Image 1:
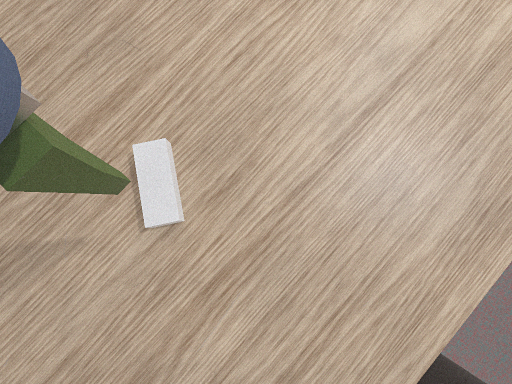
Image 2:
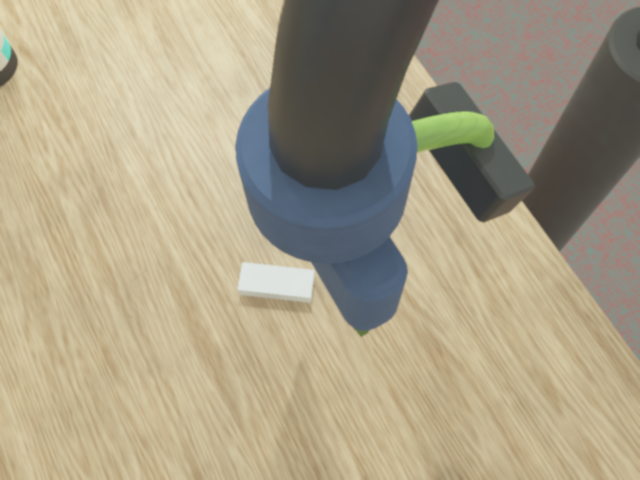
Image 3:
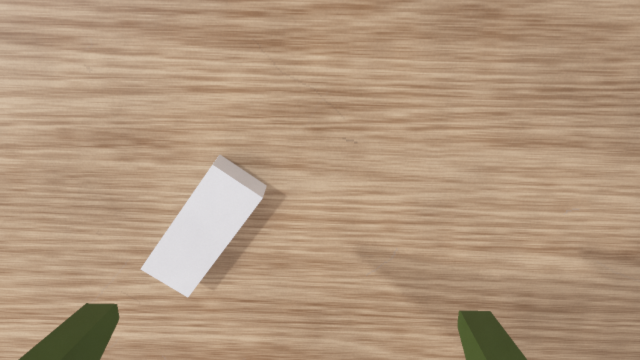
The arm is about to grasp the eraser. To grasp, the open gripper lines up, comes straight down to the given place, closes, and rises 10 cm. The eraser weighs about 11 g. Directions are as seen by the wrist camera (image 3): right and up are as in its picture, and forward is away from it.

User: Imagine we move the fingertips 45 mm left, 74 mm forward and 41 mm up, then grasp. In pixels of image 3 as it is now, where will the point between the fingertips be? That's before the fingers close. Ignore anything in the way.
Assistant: (176, 148)

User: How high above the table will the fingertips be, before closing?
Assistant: 8 mm

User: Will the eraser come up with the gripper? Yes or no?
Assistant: No

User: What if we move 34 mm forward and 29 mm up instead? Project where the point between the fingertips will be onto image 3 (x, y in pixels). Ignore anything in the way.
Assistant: (294, 180)
